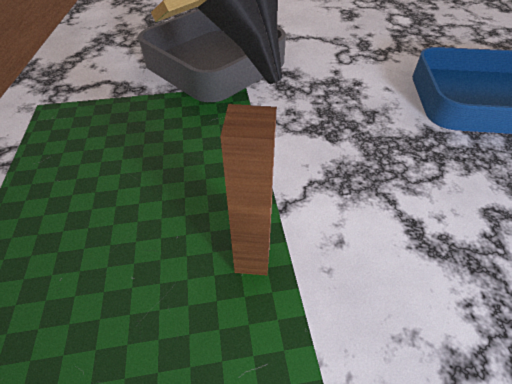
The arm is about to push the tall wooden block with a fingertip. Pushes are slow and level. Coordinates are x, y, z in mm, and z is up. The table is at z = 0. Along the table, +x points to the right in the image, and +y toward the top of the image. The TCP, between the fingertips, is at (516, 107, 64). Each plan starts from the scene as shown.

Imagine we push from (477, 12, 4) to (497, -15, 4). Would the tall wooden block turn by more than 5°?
Yes

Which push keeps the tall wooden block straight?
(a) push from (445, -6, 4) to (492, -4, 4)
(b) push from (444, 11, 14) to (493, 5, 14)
(a)

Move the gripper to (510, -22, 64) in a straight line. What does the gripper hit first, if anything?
The tall wooden block

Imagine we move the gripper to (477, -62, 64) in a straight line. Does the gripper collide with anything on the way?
Yes.

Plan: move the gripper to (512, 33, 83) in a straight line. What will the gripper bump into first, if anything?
Nothing
